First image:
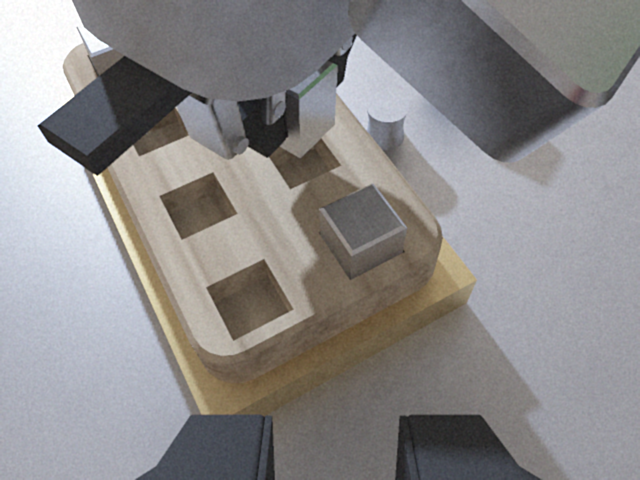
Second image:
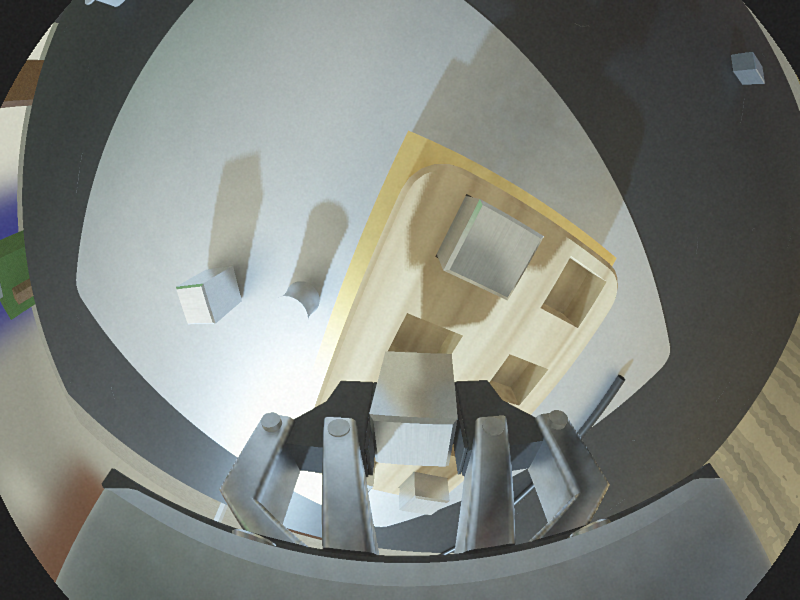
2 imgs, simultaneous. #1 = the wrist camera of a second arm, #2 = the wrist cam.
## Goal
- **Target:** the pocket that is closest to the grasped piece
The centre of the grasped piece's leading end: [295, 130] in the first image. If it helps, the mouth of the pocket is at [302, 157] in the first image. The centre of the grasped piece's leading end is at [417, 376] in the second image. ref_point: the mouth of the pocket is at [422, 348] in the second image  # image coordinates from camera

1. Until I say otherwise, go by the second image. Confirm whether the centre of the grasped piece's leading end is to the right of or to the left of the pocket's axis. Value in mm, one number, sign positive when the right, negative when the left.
-2

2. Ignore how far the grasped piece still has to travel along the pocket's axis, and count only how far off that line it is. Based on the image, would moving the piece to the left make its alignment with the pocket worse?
Yes

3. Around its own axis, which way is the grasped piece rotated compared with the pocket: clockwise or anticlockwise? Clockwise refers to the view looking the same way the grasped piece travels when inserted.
anticlockwise

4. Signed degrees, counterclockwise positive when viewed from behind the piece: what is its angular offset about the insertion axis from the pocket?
+24

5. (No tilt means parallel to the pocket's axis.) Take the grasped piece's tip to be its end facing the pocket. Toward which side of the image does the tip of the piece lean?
Right

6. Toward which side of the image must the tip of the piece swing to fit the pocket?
Left

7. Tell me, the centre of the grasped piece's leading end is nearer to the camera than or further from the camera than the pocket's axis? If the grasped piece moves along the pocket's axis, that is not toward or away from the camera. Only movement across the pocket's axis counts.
further

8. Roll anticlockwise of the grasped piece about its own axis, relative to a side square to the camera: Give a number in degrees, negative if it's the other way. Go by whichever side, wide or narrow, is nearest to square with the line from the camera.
2
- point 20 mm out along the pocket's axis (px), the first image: [298, 114]
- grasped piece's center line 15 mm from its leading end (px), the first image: [294, 93]
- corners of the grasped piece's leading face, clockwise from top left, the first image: [259, 134], [291, 106], [330, 127], [299, 157]
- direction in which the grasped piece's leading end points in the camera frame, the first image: [-0.01, 0.57, 0.82]
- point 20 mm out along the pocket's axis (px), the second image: [425, 393]
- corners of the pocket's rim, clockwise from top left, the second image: [406, 312], [463, 335], [435, 379], [382, 361]
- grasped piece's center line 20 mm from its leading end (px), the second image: [413, 430]
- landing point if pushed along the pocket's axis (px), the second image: [416, 357]
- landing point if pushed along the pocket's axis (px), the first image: [297, 149]
